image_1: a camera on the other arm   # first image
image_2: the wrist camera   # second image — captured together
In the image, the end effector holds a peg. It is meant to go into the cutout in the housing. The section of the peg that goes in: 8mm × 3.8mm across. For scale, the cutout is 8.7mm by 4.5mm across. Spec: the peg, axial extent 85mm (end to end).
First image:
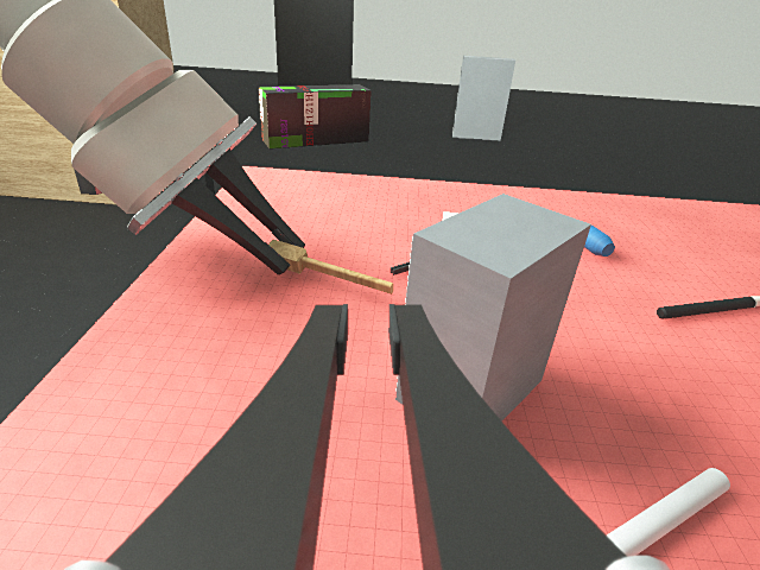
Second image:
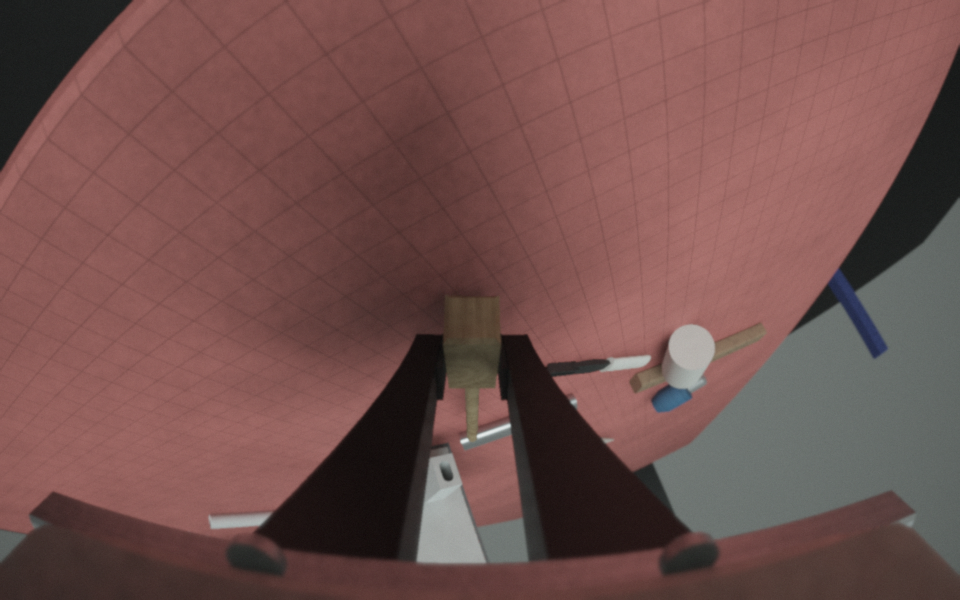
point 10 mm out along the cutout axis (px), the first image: [399, 289]
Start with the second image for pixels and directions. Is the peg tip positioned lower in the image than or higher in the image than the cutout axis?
higher
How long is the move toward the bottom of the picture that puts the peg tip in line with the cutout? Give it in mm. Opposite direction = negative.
10
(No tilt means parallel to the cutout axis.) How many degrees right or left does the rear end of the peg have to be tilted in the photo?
17.6° right.
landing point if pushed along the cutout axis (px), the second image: [456, 448]
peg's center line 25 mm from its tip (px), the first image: [353, 276]
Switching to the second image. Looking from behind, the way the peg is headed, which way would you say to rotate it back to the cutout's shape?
Counterclockwise.
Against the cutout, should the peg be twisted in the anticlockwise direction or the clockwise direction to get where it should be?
anticlockwise
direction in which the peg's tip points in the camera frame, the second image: [-0.02, 0.52, 0.85]
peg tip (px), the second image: [472, 431]
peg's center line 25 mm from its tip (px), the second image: [472, 410]
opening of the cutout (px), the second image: [446, 471]
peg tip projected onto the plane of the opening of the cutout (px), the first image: [420, 304]
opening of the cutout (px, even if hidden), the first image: [413, 297]
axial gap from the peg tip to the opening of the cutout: 21 mm
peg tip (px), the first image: [392, 288]
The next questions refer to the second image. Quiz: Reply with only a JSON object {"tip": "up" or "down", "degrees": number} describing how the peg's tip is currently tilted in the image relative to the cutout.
{"tip": "up", "degrees": 6.1}
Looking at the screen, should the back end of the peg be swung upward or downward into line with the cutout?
upward
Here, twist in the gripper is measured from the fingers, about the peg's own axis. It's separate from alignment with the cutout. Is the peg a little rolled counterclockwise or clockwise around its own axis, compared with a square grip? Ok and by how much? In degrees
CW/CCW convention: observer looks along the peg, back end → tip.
0.0°
